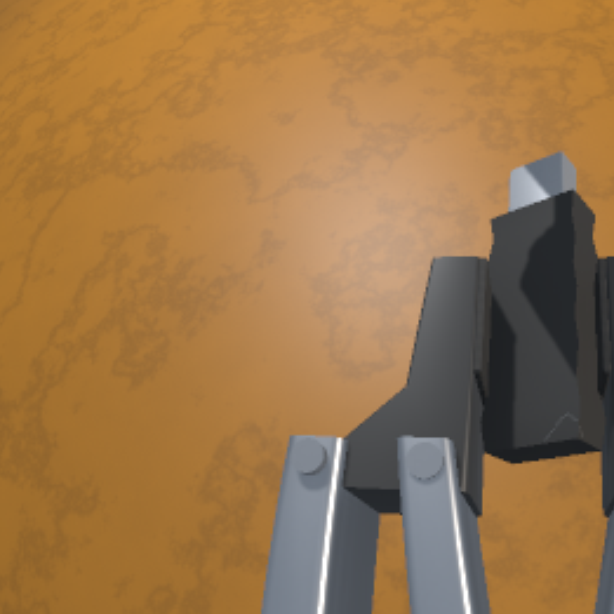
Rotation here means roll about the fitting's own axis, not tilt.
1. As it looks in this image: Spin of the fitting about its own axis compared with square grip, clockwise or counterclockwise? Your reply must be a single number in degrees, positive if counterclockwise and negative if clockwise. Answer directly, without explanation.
30

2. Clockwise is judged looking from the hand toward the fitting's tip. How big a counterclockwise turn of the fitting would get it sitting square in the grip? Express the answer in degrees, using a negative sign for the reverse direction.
-30

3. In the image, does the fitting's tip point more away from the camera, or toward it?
Away

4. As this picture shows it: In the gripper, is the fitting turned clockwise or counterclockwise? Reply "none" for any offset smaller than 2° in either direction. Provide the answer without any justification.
Counterclockwise
